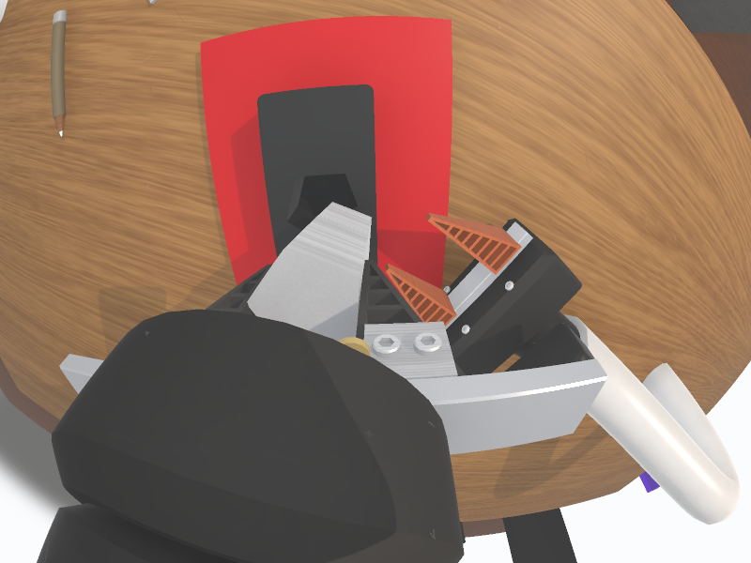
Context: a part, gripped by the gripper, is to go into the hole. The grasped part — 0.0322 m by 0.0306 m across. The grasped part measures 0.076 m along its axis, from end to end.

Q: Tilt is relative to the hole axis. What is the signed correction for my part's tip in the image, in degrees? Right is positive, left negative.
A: -5°

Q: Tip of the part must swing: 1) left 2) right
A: 1

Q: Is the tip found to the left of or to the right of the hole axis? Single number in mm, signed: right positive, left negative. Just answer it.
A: 12.6

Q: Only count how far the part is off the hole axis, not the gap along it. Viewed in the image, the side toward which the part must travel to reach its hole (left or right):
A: Left

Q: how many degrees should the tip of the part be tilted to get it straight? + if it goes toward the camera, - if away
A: +6°

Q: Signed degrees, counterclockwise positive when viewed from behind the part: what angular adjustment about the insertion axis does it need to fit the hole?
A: +24

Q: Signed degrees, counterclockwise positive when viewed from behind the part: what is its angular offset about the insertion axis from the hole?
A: -24

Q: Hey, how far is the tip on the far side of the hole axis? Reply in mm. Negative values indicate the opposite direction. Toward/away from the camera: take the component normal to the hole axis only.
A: 9.6

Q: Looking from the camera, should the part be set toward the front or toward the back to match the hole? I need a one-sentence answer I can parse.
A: It should be set toward the front.

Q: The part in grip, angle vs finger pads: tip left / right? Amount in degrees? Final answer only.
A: 1° right
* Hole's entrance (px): (323, 207)
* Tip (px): (342, 235)
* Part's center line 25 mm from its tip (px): (334, 250)
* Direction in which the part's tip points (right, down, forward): [0.03, -0.39, 0.92]
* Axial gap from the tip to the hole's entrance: 4.3 mm
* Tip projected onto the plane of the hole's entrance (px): (342, 232)
